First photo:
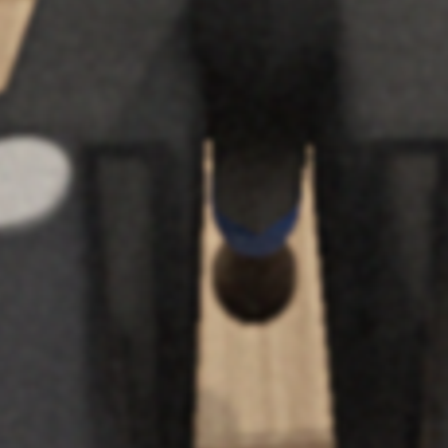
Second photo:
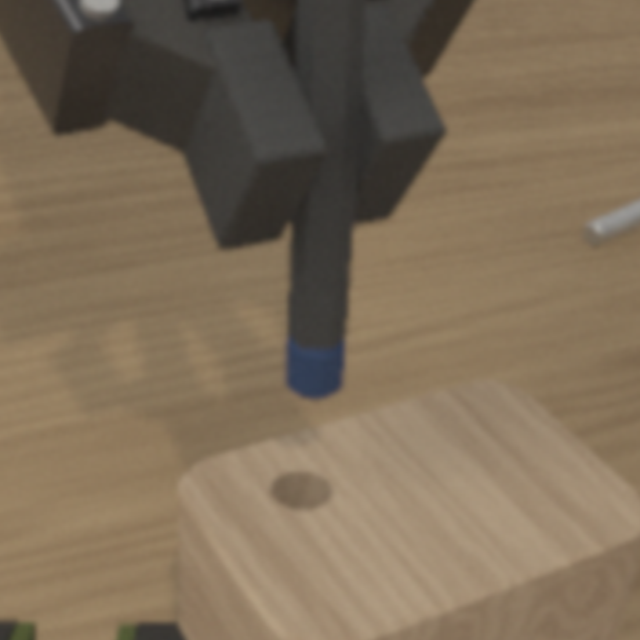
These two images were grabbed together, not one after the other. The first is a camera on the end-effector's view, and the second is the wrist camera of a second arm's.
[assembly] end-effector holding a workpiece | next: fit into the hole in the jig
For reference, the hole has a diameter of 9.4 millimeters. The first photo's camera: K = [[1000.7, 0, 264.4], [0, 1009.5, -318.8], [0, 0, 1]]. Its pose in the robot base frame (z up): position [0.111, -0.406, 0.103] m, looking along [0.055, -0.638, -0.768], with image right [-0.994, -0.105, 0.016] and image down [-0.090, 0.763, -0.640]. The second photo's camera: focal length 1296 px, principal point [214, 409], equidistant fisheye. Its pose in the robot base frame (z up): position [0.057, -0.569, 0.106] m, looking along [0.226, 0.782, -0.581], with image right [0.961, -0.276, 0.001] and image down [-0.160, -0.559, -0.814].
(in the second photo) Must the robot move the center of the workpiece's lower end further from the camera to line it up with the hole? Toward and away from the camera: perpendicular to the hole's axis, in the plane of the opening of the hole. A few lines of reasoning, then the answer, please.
Leading end at [314, 387], hole at [301, 490]
Gap along the axis ≈ 20.2 mm
Pushed straight in, it lands at [307, 498]
Its miss has a component of 7.6 px nearer to the camera
Scale that way ≈ 4.19 px/mm
Offset = 7.6 / 4.19 = 1.8 mm
Answer: yes
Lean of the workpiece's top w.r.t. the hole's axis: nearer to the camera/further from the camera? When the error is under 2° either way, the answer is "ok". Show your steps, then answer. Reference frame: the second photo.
If it were straight, the workpiece would be seen about 56° from end-on
It's seen about 56° from end-on
Its top leans 56 - 56 = 0°
Answer: ok
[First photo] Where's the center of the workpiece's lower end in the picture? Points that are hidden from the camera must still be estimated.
[255, 205]
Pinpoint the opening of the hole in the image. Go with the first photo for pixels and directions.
[254, 274]
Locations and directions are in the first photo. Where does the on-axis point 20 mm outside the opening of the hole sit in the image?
[256, 231]
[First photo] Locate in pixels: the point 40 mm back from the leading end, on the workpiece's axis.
[260, 44]
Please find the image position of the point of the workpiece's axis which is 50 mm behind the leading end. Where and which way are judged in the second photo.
[330, 48]
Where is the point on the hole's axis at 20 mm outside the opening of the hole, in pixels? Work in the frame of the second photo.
[307, 380]
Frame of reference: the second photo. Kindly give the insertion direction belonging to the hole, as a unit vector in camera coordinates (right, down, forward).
[0.00, 0.81, 0.58]
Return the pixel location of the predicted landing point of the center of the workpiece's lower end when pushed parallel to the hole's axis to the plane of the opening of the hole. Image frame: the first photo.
[253, 251]
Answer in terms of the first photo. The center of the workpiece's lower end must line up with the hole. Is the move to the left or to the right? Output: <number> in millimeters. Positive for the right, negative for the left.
0.1
